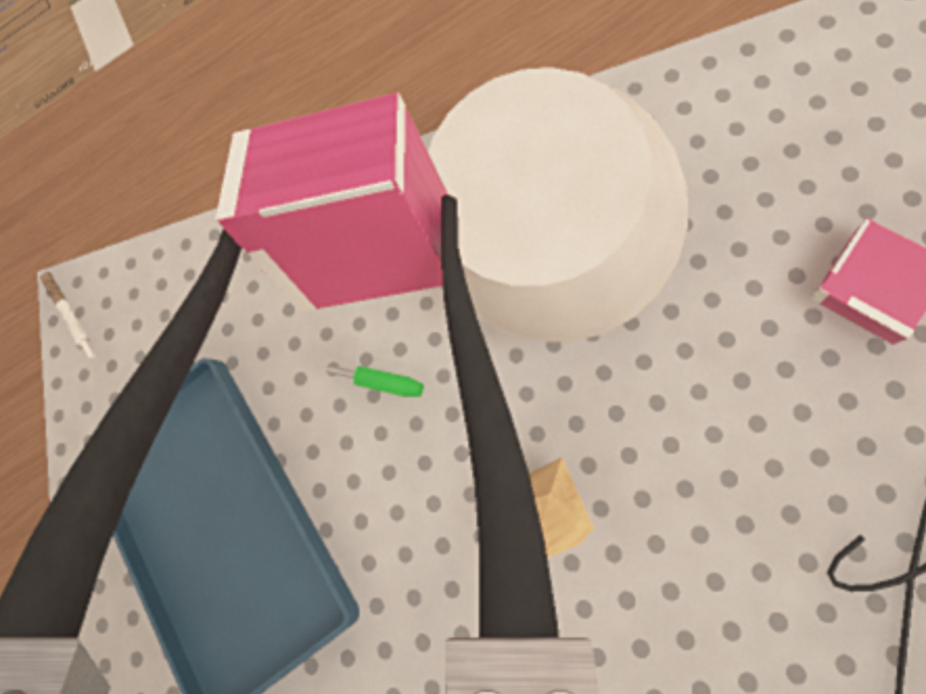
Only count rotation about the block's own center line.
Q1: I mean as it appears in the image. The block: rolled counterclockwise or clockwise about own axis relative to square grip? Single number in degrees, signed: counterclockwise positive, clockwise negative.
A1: 18
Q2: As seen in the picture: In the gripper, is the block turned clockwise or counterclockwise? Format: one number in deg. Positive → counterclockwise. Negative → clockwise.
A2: 18
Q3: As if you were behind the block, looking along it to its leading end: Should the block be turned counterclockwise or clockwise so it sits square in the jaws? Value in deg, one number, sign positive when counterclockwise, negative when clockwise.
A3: -18
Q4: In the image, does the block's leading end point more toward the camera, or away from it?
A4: Away
